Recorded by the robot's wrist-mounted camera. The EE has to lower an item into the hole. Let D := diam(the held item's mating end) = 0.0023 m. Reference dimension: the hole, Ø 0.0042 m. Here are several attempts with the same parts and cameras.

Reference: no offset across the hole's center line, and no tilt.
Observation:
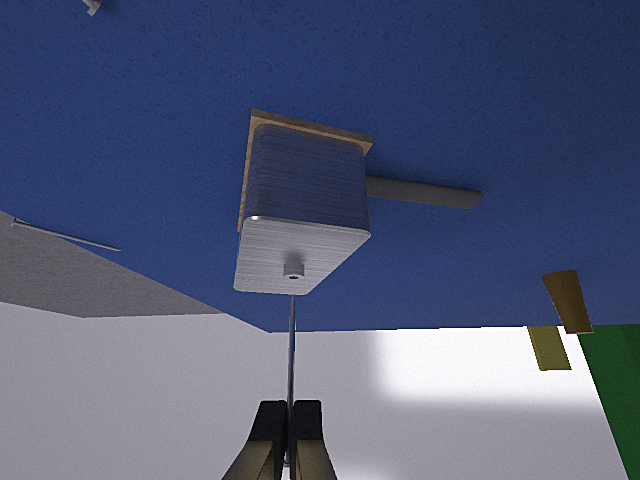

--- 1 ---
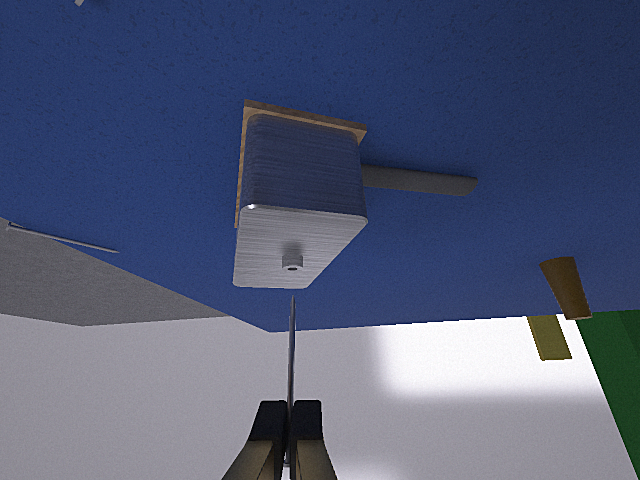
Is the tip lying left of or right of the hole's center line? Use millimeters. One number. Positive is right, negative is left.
0.2

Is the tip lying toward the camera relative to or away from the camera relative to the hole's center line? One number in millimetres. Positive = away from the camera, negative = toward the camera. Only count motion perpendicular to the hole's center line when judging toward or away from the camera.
1.6

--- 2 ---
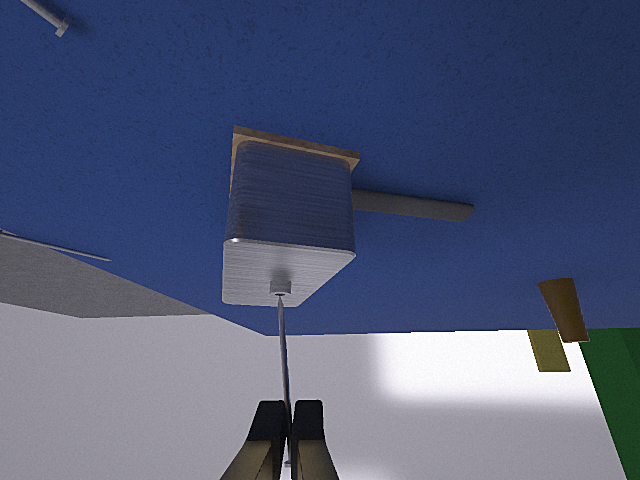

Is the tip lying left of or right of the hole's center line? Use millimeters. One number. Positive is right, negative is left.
-0.1

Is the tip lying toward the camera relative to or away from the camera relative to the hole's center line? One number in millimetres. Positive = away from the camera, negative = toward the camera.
-1.1

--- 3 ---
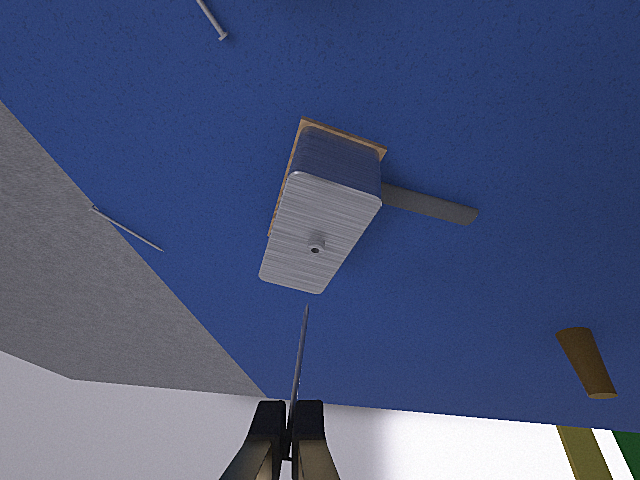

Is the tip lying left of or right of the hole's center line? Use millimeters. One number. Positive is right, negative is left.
0.0

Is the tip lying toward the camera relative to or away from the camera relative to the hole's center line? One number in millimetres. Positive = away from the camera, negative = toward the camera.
3.8

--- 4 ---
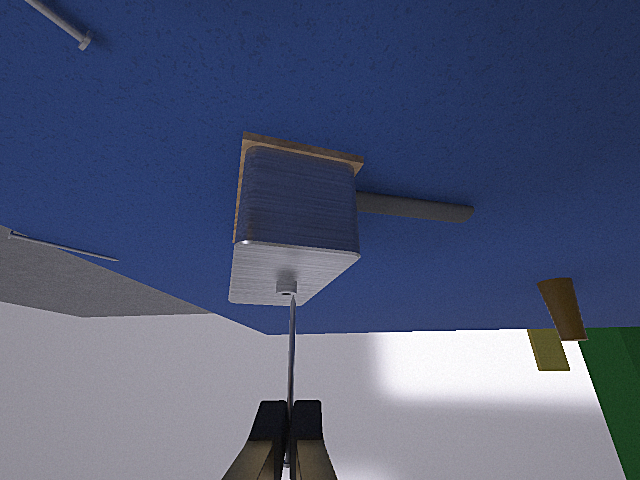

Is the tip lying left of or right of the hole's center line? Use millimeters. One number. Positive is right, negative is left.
3.0

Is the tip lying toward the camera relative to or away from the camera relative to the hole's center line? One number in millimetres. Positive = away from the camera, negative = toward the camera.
-5.2

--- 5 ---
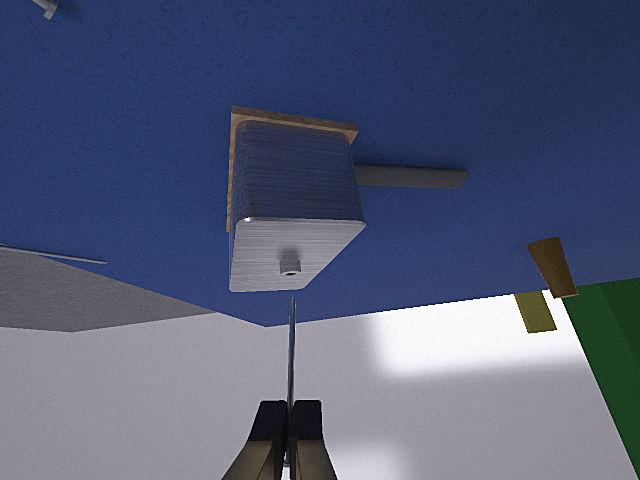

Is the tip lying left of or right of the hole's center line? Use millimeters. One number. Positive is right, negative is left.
0.3

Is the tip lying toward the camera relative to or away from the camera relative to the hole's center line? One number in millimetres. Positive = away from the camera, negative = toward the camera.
1.1

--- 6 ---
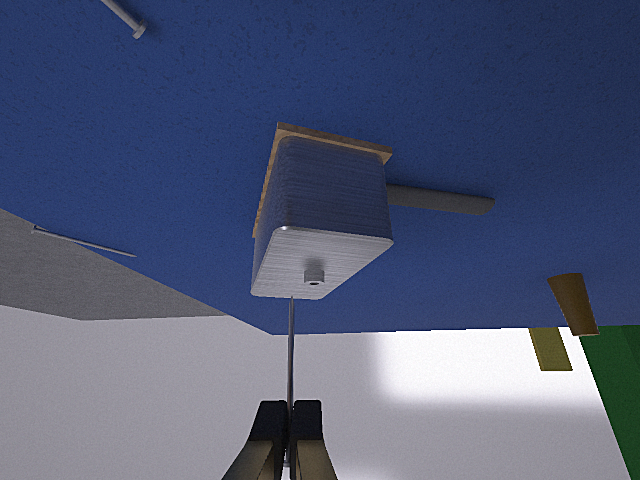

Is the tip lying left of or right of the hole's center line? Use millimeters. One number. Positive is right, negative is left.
-9.4

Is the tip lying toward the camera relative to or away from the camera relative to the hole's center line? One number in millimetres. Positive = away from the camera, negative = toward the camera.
-3.2
